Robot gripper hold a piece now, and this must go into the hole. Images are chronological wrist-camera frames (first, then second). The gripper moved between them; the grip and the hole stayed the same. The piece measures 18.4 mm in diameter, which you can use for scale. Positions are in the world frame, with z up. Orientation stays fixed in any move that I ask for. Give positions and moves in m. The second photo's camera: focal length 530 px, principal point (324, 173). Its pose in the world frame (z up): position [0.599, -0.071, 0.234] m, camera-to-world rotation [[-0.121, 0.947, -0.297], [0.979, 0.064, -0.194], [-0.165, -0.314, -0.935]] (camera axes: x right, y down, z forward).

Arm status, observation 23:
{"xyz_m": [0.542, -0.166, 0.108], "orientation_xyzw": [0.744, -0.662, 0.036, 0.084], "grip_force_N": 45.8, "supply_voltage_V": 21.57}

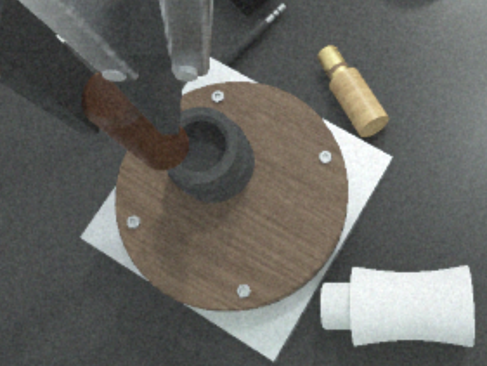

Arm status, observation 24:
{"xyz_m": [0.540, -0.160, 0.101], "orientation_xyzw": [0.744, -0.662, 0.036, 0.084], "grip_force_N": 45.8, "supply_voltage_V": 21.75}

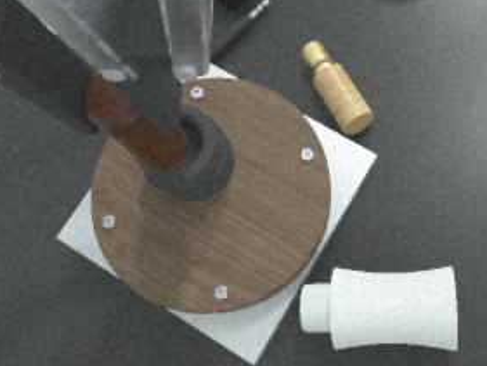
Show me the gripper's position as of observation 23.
[0.542, -0.166, 0.108]
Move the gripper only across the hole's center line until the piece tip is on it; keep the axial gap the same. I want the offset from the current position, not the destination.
[-0.005, -0.001, 0.000]
